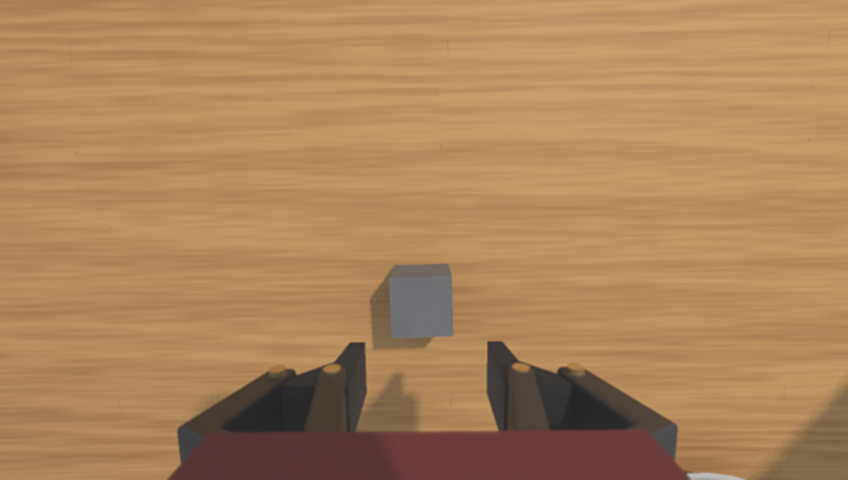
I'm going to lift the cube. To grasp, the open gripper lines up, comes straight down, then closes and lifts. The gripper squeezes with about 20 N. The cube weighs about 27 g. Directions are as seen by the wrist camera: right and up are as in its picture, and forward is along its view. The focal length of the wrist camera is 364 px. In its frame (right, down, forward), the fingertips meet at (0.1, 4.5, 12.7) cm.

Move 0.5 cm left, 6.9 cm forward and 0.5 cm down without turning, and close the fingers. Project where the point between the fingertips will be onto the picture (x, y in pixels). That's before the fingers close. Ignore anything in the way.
(417, 332)

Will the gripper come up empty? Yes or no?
No

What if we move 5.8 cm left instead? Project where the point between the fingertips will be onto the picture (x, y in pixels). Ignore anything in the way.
(259, 367)

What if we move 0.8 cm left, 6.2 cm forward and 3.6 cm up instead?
(410, 256)

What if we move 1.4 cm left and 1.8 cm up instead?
(385, 315)

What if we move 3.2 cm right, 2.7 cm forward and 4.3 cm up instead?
(502, 244)

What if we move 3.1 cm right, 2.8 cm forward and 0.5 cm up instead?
(498, 333)

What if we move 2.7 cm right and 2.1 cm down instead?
(503, 427)

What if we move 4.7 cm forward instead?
(425, 333)
